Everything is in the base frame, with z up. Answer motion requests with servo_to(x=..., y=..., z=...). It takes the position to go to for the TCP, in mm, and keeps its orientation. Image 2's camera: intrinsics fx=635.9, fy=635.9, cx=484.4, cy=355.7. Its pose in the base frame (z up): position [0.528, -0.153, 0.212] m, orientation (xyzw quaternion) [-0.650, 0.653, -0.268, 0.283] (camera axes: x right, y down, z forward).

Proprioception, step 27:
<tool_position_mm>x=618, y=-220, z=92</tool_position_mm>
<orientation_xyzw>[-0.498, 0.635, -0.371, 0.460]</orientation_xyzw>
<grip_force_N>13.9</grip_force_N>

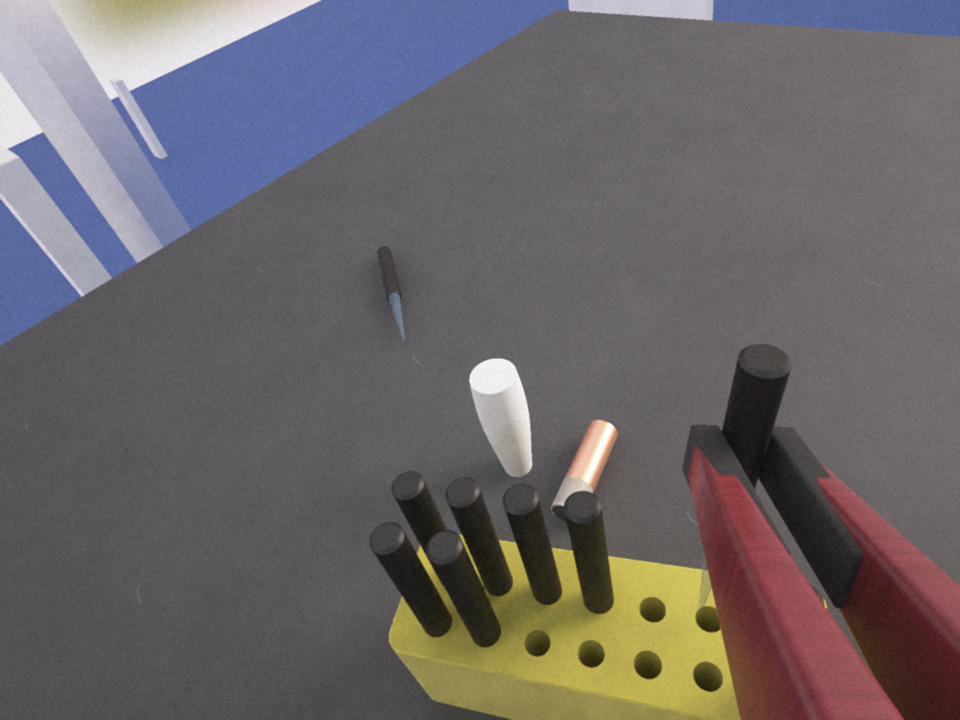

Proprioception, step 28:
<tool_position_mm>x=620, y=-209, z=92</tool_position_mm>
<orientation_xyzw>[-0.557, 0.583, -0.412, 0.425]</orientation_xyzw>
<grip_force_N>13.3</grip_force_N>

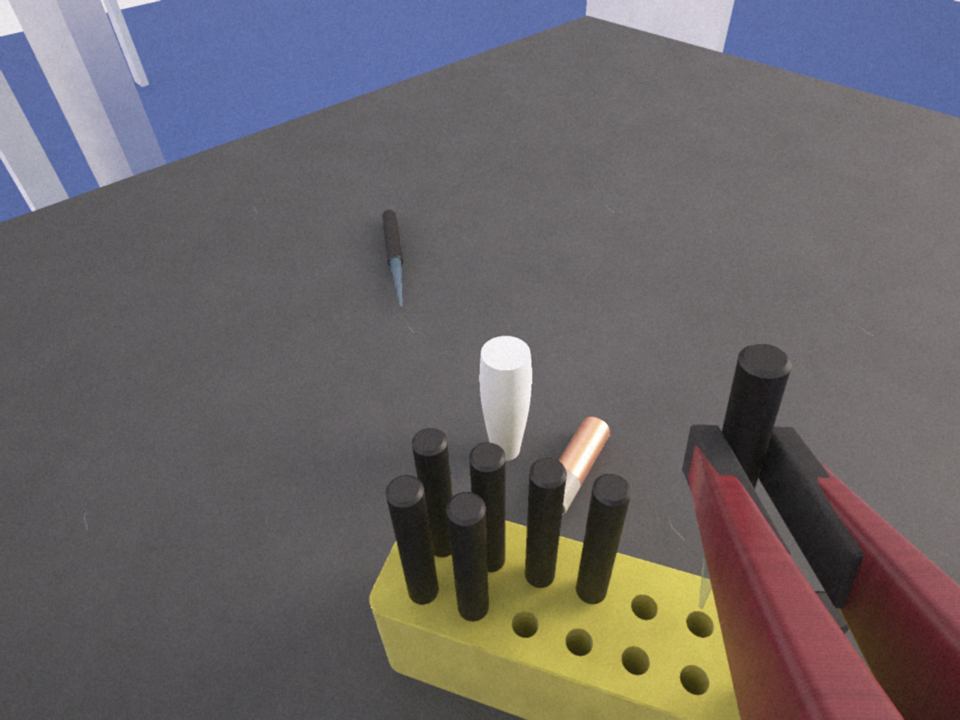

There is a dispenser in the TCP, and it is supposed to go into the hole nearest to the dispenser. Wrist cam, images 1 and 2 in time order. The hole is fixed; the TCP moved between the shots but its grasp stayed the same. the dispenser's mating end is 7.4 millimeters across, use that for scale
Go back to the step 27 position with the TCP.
servo_to(x=618, y=-220, z=92)

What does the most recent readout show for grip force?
13.3 N

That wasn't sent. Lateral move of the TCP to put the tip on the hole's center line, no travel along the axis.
servo_to(x=617, y=-209, z=92)
